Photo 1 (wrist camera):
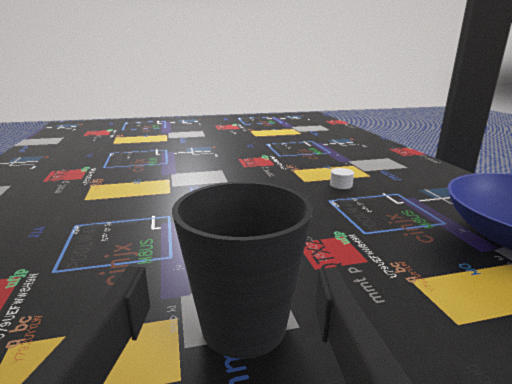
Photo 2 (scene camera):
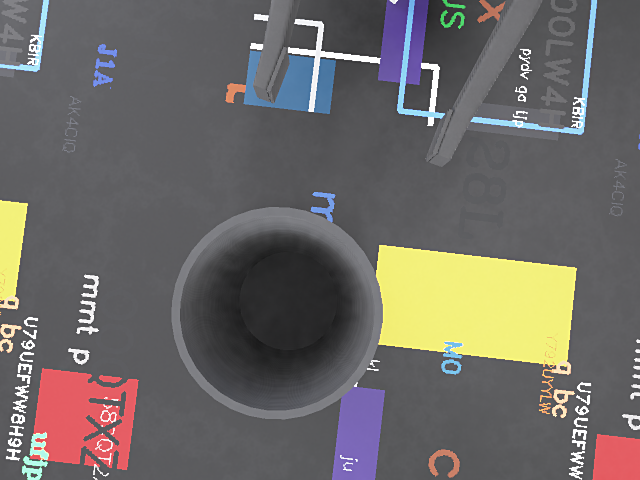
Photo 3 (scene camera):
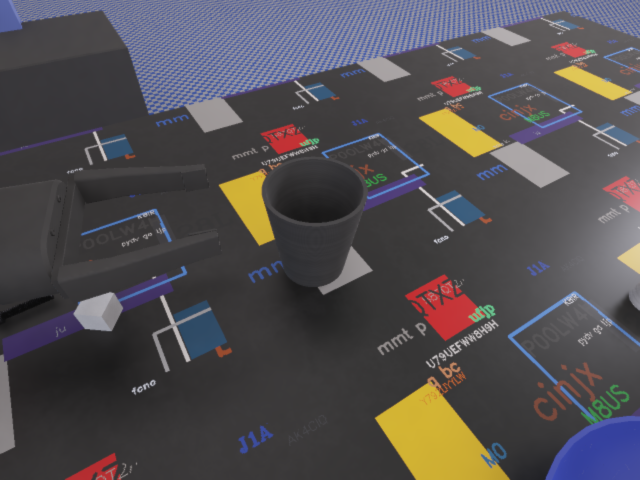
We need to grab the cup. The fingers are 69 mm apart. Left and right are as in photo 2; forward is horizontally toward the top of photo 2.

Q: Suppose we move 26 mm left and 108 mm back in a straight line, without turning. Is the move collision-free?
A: No
